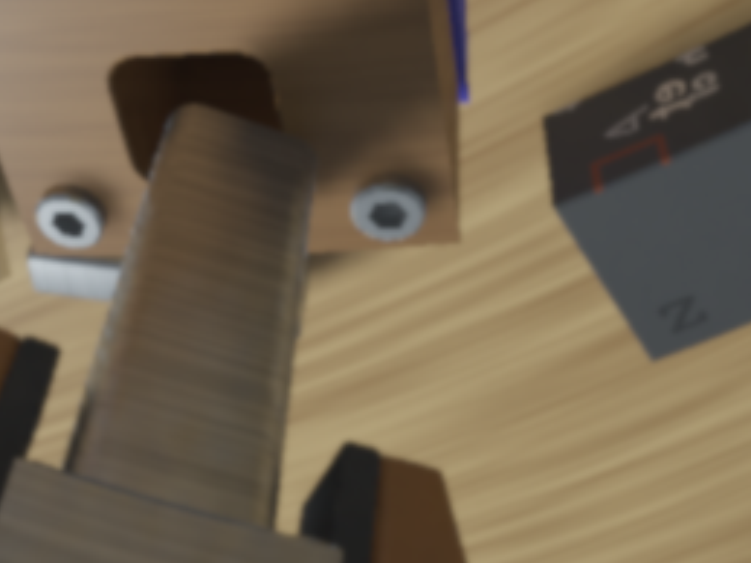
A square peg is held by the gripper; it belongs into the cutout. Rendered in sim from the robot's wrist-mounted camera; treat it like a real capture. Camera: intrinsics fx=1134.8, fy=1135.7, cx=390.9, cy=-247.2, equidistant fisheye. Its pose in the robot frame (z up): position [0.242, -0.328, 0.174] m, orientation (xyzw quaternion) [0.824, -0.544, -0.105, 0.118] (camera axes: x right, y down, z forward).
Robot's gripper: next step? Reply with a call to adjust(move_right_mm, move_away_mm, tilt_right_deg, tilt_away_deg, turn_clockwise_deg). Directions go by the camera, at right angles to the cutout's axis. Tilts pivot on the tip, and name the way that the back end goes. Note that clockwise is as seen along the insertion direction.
adjust(-3.6, -2.2, -1, 2, -28)
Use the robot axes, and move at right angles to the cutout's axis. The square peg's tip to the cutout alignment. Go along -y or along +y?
+y
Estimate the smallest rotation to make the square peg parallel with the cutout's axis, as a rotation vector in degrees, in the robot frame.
[-1, -2, 0]
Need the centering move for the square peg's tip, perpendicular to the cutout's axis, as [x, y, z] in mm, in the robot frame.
[1.8, 3.8, 0.0]
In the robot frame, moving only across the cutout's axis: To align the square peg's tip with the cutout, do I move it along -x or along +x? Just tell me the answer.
+x
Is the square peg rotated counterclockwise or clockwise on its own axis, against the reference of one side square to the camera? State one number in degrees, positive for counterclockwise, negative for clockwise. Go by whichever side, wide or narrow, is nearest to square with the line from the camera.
-7.1
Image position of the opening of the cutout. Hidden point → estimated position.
[198, 123]
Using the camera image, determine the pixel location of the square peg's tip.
[230, 173]
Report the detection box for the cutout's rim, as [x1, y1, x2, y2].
[102, 50, 292, 187]
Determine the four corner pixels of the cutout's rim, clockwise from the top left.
[102, 58], [263, 50], [292, 182], [140, 187]
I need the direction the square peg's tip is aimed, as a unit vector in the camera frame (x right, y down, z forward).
[0.01, -0.29, 0.96]
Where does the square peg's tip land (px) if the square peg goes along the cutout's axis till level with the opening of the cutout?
[235, 155]
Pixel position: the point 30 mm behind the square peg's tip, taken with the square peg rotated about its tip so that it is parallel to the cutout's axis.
[155, 464]
